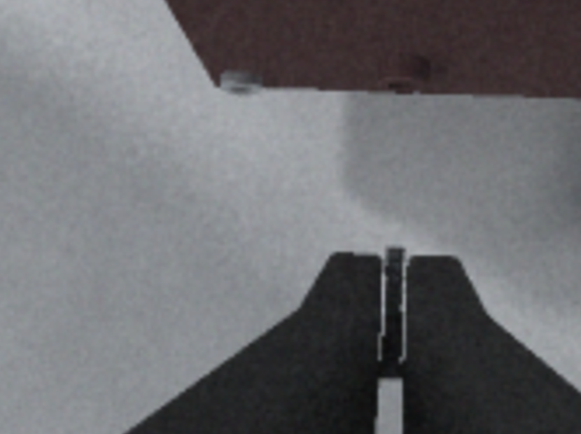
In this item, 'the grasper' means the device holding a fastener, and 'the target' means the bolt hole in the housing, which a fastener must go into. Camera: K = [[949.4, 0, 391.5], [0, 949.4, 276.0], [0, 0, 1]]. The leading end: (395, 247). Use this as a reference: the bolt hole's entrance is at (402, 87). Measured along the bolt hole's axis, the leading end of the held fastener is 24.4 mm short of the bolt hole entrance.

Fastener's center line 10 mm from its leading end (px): (393, 314)
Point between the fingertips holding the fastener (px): (392, 330)
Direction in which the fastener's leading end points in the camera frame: [0.03, -0.99, 0.11]
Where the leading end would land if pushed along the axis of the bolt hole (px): (400, 86)
